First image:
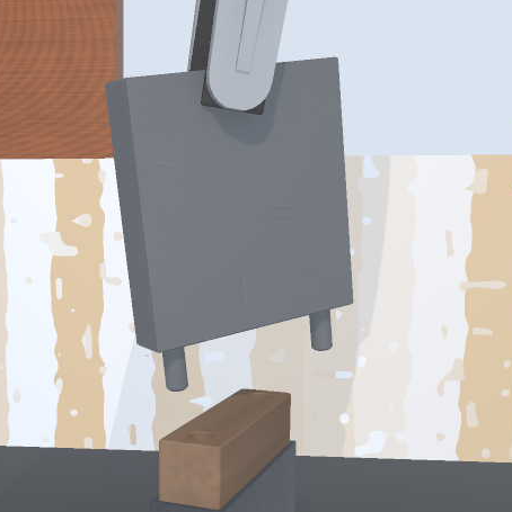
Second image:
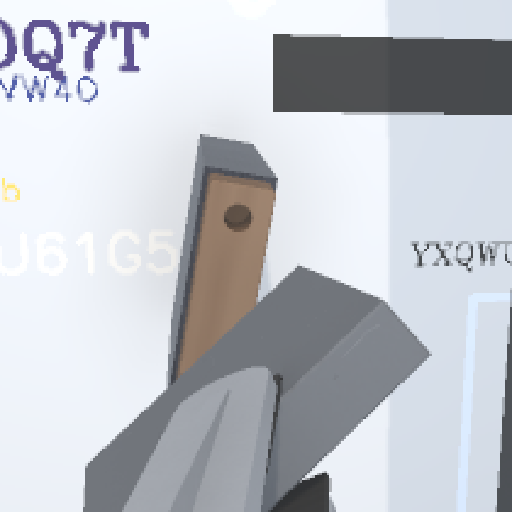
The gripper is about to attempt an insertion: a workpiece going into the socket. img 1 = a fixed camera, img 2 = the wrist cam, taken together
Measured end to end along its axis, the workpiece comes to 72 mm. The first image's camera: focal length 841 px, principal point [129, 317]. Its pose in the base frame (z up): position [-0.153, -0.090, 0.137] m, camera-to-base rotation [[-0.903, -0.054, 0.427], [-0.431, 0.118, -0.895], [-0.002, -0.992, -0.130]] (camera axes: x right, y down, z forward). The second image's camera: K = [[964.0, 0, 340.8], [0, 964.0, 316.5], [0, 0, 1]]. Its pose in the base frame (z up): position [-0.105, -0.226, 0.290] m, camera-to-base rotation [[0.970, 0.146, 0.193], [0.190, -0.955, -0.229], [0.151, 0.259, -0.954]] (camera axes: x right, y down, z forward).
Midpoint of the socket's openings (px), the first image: [232, 413]
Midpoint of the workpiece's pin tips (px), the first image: [252, 367]
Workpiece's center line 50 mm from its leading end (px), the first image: [234, 164]
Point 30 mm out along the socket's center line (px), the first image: [234, 288]
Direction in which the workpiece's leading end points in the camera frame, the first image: [0.12, 0.97, 0.23]
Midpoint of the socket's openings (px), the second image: [221, 316]
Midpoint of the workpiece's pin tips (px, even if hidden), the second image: [206, 371]
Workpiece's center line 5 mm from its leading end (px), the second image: [208, 376]
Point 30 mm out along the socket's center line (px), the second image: [226, 358]
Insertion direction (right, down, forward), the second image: [-0.15, -0.26, 0.95]
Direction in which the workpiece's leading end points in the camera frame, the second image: [-0.24, -0.13, 0.96]
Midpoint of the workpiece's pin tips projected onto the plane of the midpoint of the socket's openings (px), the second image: [205, 357]
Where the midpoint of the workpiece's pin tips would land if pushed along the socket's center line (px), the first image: [252, 405]
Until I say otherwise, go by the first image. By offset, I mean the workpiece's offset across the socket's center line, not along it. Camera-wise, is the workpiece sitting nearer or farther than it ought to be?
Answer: farther
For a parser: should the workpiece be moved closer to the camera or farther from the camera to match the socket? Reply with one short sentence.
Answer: It should be moved closer to the camera.
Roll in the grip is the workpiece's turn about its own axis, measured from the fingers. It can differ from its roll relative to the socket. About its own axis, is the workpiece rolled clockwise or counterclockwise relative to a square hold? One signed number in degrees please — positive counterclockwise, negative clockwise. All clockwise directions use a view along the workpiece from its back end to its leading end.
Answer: +17
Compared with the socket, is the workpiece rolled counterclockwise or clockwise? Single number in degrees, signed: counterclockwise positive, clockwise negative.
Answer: -38
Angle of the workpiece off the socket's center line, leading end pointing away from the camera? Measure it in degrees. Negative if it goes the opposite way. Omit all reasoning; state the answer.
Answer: +7
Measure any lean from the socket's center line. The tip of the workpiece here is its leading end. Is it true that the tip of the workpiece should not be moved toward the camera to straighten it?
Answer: No
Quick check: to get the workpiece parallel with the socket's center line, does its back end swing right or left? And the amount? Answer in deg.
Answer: Right, 6°
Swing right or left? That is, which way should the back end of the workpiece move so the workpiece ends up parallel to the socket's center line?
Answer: Right
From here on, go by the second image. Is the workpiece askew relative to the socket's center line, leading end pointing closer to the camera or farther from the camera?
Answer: Farther
